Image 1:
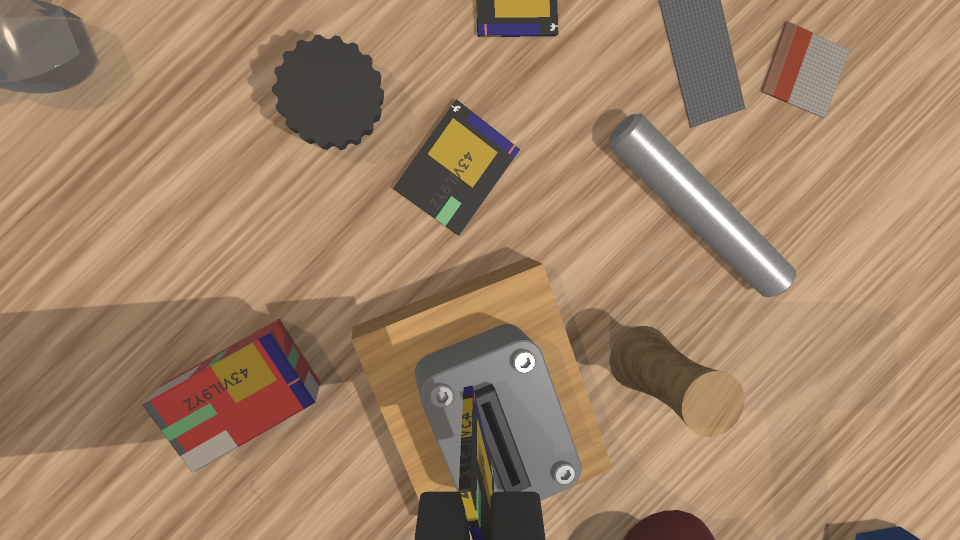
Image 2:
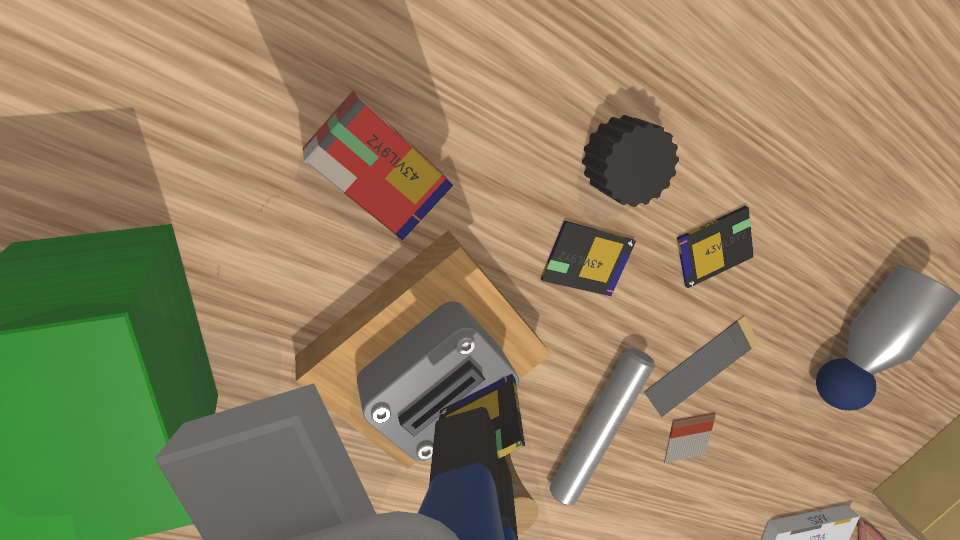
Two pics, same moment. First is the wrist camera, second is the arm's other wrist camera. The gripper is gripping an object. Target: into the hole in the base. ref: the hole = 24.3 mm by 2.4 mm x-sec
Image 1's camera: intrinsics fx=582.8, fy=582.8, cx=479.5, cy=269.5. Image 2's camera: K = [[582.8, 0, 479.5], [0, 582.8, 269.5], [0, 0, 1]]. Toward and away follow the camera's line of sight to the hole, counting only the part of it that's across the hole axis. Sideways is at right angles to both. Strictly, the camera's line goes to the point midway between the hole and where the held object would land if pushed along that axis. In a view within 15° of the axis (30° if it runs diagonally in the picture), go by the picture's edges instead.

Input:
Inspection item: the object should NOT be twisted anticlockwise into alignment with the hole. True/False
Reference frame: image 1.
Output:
False
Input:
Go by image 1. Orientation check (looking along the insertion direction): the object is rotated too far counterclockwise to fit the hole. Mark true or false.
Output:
False
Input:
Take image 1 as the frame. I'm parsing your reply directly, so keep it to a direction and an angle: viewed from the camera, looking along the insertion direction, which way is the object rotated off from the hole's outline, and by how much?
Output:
clockwise 7°
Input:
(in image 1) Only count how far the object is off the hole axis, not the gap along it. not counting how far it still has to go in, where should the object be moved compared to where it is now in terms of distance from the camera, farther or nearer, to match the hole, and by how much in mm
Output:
farther, 12.5 mm
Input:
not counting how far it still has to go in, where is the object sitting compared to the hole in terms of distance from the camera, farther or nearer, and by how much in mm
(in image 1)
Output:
nearer, 12.5 mm
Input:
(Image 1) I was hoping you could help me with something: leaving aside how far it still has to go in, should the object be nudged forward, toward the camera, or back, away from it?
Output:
back
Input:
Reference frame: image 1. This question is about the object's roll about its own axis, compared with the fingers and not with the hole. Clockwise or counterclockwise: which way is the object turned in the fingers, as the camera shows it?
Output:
counterclockwise
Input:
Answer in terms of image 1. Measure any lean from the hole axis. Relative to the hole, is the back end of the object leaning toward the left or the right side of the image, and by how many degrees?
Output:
Toward the left side, 15 degrees
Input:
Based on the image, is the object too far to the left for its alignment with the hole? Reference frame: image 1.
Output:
Yes
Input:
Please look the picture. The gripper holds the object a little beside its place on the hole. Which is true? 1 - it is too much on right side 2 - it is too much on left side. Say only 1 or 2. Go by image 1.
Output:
2
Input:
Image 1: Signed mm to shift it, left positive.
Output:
-3.2 mm
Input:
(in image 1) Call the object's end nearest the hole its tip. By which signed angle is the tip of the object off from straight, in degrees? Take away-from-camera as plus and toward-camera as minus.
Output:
-8°
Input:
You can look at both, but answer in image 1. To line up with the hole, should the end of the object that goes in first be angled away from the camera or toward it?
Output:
away
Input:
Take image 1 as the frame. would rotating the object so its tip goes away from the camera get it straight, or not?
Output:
yes
